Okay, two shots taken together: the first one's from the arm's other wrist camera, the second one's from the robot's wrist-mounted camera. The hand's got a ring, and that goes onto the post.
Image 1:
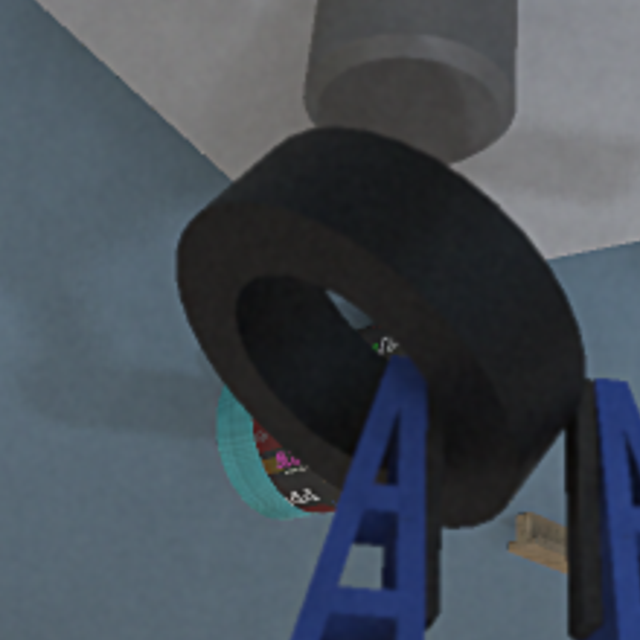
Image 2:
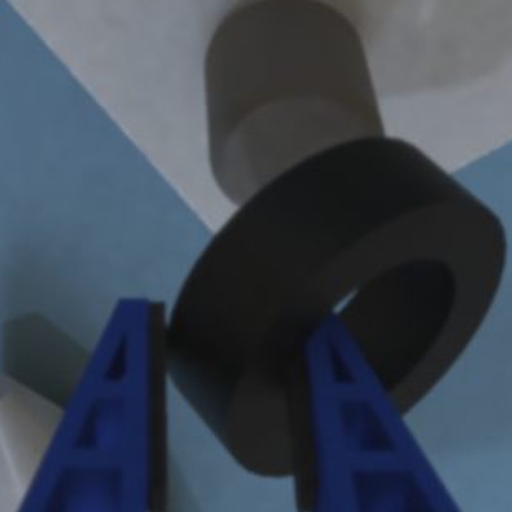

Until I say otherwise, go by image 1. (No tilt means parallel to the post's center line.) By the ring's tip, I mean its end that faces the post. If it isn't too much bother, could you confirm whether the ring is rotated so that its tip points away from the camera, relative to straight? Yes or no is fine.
Yes
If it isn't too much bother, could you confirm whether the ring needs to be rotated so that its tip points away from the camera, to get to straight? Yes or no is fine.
No
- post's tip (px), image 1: (408, 116)
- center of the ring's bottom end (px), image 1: (410, 297)
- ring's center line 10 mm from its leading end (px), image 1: (347, 365)
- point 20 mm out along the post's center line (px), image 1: (397, 282)
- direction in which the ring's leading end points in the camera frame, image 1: [0.52, -0.65, 0.55]
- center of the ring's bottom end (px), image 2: (304, 275)
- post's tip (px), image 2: (298, 160)
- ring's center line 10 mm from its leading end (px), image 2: (361, 333)
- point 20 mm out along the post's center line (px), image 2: (314, 263)
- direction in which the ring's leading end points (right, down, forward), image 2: [-0.54, -0.54, 0.64]
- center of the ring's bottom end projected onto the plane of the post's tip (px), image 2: (288, 163)
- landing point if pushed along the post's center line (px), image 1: (421, 115)
